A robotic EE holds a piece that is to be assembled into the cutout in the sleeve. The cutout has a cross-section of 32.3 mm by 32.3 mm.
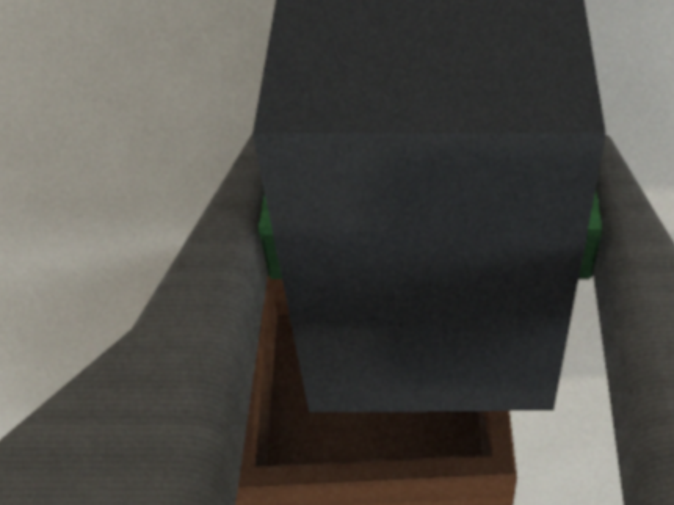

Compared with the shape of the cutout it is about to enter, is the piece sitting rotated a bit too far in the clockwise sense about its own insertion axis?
Yes
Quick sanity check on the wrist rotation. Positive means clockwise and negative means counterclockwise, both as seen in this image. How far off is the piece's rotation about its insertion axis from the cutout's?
3°
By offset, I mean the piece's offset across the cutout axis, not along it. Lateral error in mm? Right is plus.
9.1 mm
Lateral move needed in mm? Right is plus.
-9.1 mm
